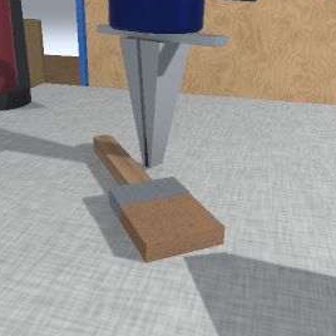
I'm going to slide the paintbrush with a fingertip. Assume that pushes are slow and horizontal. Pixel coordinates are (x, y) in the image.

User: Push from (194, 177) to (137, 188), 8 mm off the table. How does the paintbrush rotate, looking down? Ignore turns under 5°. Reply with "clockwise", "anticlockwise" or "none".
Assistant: none
